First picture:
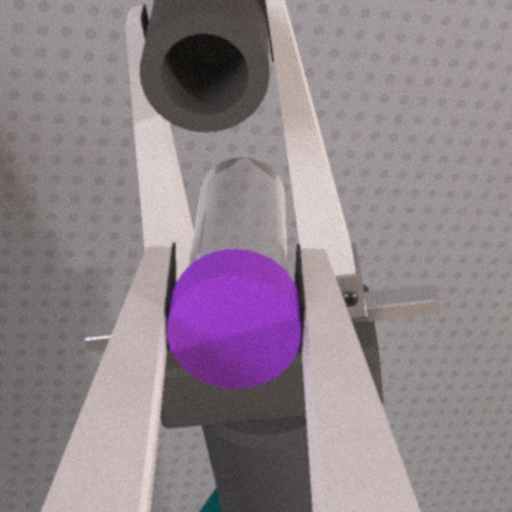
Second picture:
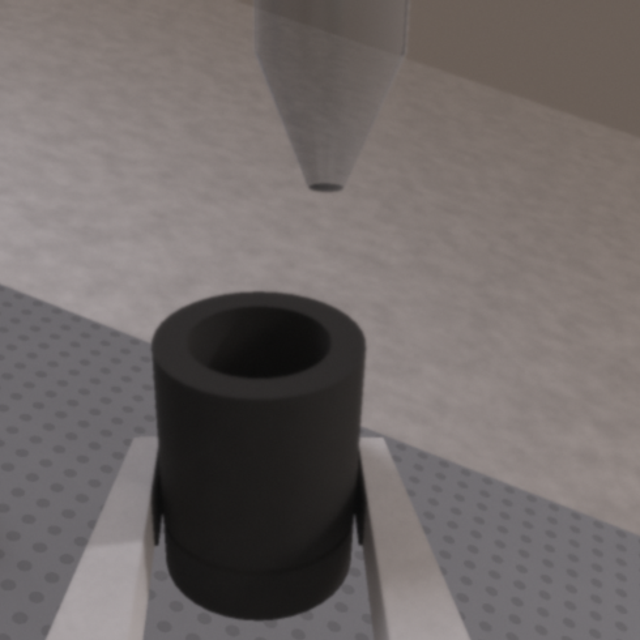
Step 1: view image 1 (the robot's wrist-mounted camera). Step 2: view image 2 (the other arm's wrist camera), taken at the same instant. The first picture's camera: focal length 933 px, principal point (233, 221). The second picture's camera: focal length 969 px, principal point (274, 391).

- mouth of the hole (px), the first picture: (204, 75)
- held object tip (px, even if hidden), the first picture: (244, 167)
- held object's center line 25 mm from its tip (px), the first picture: (241, 215)
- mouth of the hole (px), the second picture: (259, 340)
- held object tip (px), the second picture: (326, 187)
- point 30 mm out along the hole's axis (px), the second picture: (259, 142)
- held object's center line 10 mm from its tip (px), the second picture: (328, 104)
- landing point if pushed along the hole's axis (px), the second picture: (318, 379)
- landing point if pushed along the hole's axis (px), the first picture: (244, 109)
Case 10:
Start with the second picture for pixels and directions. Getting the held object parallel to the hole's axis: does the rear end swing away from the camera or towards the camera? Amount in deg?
8° towards
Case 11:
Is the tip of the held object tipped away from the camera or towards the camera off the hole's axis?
towards
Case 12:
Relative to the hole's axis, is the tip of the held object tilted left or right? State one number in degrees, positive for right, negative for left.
0
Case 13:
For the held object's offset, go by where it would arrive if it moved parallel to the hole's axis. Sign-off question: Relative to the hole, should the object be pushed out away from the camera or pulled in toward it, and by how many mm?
Out away from the camera, 10.5 mm
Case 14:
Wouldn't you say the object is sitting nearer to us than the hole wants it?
Yes
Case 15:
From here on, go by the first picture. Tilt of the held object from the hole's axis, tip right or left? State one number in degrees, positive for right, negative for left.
+2
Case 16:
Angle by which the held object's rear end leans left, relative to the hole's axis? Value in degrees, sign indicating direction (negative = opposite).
+2
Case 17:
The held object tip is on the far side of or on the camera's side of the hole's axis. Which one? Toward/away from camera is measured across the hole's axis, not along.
far side
